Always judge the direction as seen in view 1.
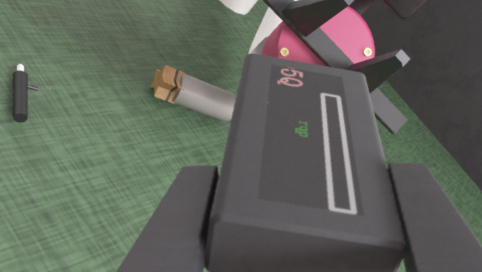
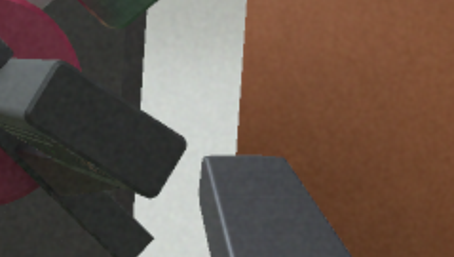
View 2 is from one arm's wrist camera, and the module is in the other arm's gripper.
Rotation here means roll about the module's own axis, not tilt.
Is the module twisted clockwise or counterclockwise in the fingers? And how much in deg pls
12 degrees clockwise
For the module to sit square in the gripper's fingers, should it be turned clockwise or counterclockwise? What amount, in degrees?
12 degrees counterclockwise
